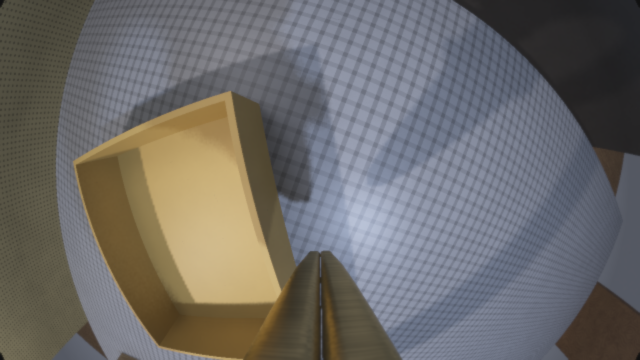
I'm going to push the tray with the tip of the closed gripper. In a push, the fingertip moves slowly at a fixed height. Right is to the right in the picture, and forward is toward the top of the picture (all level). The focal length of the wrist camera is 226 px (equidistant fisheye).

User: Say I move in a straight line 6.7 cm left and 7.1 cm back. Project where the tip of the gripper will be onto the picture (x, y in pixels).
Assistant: (233, 328)

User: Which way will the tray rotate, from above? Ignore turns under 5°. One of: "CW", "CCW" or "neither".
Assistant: CW
